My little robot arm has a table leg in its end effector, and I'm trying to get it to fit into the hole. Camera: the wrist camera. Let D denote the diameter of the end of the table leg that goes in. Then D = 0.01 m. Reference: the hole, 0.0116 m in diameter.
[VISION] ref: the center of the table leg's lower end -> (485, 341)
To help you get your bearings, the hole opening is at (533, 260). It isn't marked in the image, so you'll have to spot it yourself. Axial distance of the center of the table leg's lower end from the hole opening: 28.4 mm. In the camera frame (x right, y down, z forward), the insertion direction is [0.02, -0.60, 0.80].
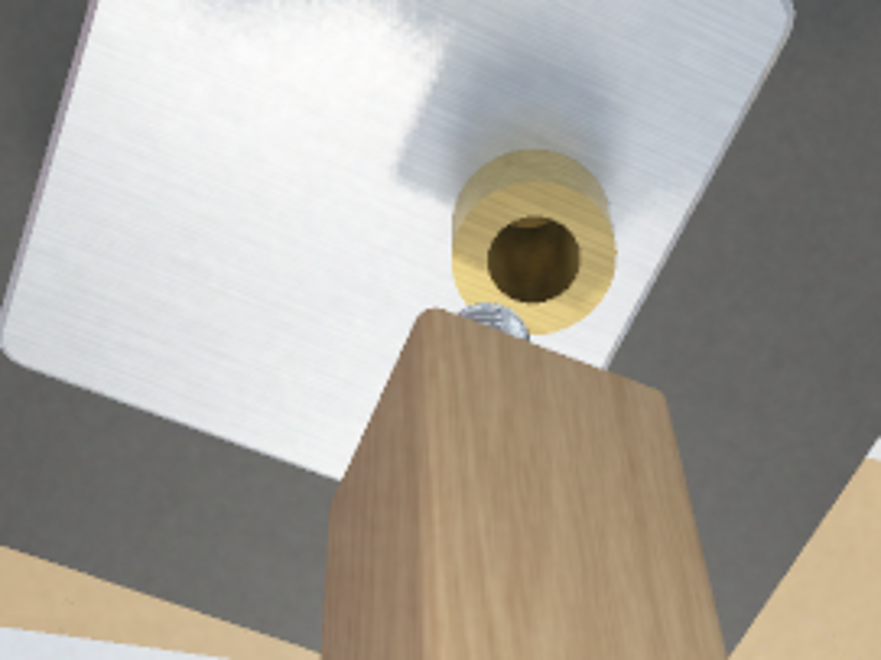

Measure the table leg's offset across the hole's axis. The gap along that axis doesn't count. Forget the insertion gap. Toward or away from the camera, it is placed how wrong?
Too much toward the camera

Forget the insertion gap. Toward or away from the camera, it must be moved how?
Away from the camera

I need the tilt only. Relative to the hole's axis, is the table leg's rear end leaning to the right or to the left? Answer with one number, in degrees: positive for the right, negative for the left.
1

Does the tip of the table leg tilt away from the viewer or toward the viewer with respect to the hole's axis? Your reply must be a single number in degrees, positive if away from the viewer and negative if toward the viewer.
-1

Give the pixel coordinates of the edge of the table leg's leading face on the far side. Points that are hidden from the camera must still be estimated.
(487, 380)

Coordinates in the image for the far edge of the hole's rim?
(535, 303)

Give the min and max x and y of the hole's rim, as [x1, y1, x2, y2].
[487, 216, 580, 303]

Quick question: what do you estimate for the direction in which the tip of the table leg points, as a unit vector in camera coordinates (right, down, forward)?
[0.00, -0.62, 0.79]

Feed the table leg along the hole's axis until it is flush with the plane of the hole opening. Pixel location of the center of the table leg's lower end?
(482, 235)

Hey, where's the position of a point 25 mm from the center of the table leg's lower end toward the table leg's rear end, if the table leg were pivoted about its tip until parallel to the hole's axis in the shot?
(488, 461)
